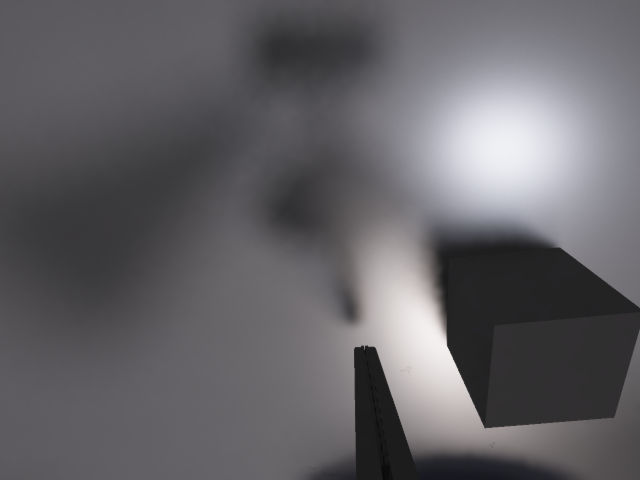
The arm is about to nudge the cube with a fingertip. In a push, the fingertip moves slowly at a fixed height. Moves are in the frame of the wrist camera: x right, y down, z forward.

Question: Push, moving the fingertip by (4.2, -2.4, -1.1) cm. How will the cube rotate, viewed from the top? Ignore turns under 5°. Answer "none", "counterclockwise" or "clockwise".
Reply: clockwise
